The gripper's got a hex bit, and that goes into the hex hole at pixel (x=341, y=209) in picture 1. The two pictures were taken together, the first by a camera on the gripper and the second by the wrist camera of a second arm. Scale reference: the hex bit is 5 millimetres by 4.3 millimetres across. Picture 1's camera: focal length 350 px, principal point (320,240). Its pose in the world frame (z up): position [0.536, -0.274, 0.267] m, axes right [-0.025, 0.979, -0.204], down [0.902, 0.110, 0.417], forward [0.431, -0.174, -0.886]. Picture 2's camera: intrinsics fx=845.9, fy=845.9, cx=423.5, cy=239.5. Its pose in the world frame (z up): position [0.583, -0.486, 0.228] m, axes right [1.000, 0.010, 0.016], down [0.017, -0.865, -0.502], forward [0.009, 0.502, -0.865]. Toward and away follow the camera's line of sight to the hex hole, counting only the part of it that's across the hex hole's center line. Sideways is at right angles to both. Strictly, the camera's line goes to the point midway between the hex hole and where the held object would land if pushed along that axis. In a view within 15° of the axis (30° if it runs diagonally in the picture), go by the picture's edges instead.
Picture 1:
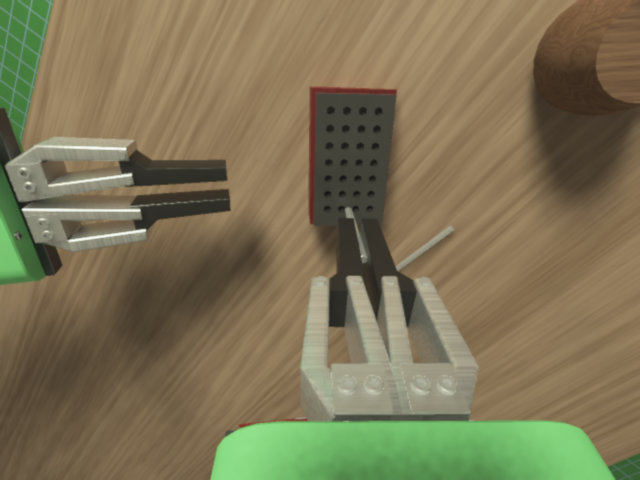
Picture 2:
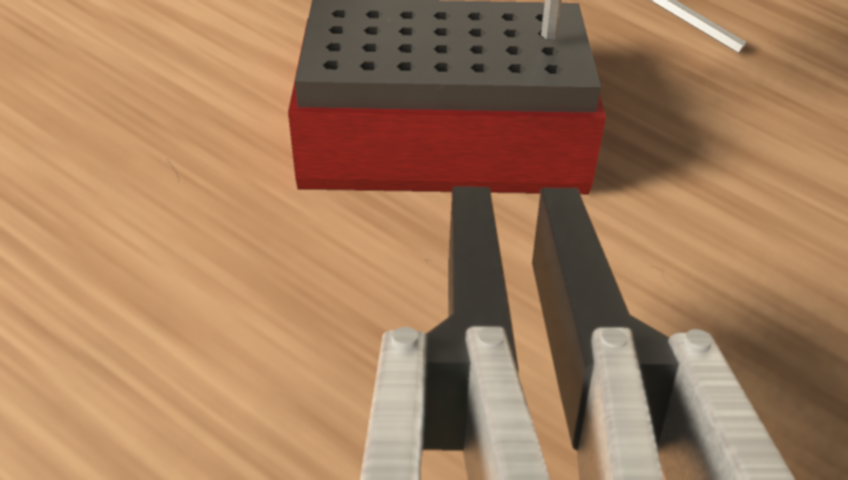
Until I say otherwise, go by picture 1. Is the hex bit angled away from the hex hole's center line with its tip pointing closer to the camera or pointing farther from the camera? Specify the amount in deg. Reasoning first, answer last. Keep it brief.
If it were straight, the hex bit would be seen about 23° from end-on
It's seen about 20° from end-on
Its rear end leans 23 - 20 = 3° closer to the camera, so its tip points farther from the camera
Answer: 3 degrees farther
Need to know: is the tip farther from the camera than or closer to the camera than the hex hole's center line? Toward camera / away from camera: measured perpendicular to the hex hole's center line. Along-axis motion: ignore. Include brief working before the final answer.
Picture 1: tip at (348,210), hex hole at (341,209)
Picture 2: tip at (549,35), hex hole at (550,51)
Let g be the gap along the axis, d the offset away from picture 1's camera, and s the offset to the right in picture 1
s ≈ 4.1 mm
In picture 1 it looks 2.5 mm out along the axis: 0.38 g + 0.93 d - 0.02 s = 2.5
In picture 2 it looks 4.5 mm out along the axis: 0.86 g + 0.28 d + 0.42 s = 4.5
Solving: g = 2.7 mm, d = 1.7 mm
Answer: Farther
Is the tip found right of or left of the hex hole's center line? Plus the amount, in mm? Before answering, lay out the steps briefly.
Tip at (348,210), hex hole at (341,209)
Gap along the axis ≈ 2.7 mm
Pushed straight in, it lands at (347,208)
Its miss has a component of 5.7 px right
Scale that way ≈ 1.41 px/mm
Offset = 5.7 / 1.41 = 4.0 mm
Answer: 4.0 mm right
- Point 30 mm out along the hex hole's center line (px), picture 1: (347,225)
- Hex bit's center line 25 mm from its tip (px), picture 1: (351,223)
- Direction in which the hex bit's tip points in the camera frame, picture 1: [-0.02, -0.41, 0.91]
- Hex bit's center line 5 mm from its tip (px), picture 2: (551,21)
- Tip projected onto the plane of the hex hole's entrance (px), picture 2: (548,43)
